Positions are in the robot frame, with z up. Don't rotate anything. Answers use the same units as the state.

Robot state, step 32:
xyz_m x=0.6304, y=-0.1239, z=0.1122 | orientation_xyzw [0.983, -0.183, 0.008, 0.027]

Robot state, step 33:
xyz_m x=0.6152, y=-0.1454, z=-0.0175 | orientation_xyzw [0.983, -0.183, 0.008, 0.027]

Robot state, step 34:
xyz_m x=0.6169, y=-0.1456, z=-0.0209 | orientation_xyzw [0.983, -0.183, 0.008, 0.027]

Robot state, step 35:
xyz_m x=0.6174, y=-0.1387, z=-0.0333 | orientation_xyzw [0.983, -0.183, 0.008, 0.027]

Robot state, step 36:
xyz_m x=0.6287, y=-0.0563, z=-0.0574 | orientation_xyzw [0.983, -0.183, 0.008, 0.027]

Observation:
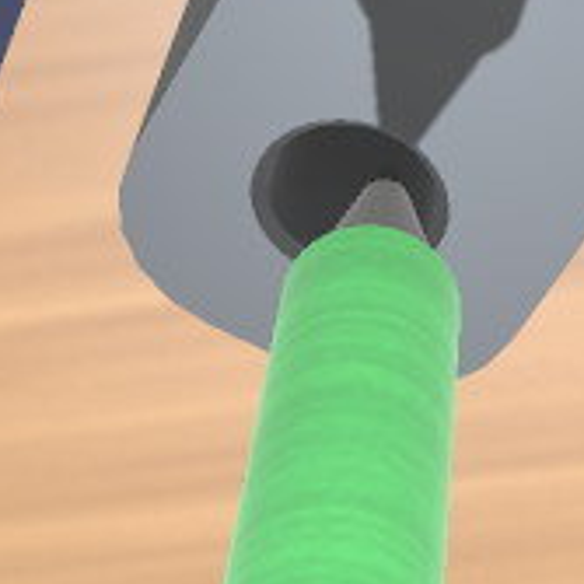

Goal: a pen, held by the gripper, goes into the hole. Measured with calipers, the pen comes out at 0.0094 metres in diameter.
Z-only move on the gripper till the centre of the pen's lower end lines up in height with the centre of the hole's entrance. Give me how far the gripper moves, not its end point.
x=0.0000, y=0.0000, z=-0.0002
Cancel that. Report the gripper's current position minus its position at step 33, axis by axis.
x=0.0135, y=0.0891, z=-0.0399
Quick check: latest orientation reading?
[0.983, -0.183, 0.008, 0.027]
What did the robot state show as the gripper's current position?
x=0.6287, y=-0.0563, z=-0.0574
